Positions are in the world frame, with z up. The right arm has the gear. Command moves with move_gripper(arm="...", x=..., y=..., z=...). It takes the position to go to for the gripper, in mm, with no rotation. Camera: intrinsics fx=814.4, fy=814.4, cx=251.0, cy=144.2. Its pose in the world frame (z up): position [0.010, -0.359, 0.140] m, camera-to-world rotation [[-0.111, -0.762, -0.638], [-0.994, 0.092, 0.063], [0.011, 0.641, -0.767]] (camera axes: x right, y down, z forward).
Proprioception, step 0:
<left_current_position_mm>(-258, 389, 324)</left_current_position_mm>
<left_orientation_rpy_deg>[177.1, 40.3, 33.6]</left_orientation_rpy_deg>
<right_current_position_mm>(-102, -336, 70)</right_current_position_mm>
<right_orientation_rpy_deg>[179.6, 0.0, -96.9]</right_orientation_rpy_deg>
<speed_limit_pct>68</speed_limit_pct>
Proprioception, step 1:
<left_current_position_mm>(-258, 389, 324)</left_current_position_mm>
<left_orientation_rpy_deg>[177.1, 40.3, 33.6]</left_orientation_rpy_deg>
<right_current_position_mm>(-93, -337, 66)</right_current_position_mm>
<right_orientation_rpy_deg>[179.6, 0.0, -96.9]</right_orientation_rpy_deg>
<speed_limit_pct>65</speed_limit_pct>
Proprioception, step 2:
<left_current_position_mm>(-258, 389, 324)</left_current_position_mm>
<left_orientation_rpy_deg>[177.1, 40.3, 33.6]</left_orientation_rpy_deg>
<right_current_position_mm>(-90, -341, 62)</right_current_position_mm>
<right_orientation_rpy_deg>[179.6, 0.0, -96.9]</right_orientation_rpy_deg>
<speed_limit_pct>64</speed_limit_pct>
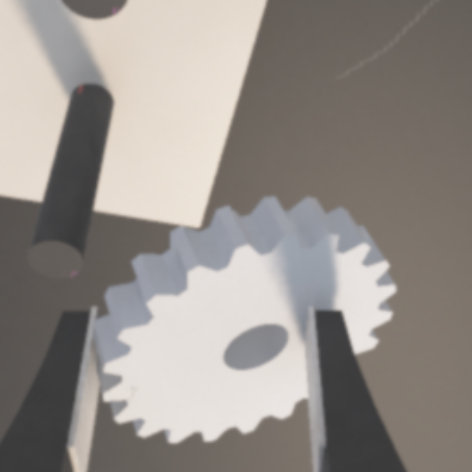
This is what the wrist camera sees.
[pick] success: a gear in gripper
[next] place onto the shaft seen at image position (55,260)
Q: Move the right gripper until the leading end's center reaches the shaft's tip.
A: move_gripper(arm="right", x=-85, y=-311, z=53)

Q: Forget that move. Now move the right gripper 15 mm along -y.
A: move_gripper(arm="right", x=-90, y=-356, z=62)
